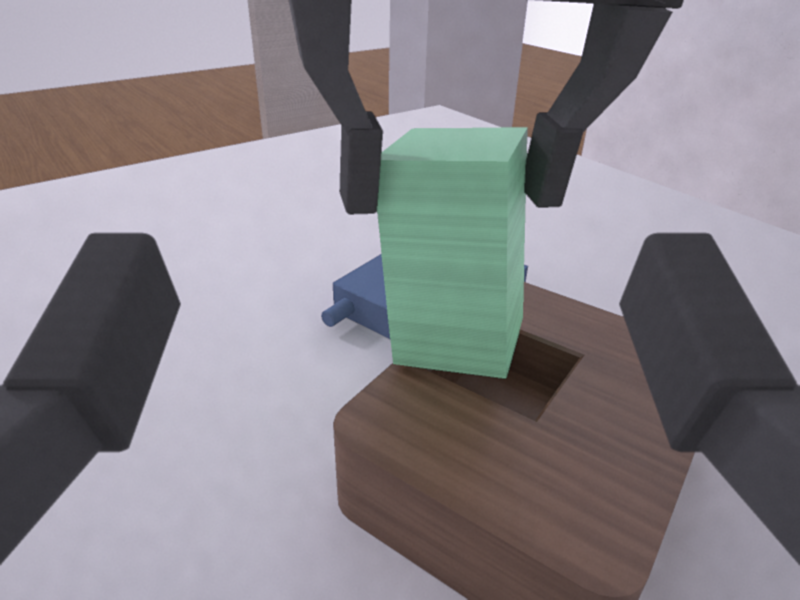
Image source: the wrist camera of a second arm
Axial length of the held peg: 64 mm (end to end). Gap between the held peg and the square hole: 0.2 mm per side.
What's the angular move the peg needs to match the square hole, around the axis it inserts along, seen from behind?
17 degrees clockwise
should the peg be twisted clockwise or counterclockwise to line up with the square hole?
clockwise
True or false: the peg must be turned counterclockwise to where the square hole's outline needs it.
False
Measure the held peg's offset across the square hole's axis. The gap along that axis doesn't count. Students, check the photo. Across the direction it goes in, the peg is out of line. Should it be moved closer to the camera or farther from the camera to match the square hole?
Closer
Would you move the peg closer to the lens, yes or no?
Yes
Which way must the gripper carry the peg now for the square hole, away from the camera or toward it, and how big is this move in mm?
Toward the camera, 4.1 mm.
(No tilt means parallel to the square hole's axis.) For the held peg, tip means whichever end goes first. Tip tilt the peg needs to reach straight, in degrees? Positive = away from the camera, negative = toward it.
+4°
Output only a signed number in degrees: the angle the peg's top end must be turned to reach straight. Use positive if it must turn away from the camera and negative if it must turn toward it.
-4
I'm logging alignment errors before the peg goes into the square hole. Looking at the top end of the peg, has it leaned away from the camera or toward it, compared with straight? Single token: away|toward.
away
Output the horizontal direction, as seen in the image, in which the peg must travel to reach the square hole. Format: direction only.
right
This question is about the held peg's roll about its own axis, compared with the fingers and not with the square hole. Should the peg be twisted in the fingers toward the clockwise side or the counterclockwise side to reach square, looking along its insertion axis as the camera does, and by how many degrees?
the counterclockwise side, 33 degrees
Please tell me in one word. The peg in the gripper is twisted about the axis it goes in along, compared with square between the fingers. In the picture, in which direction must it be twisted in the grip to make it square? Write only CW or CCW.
CCW
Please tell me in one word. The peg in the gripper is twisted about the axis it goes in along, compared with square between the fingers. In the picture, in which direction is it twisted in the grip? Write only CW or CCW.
CW
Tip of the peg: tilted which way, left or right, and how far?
7° to the right
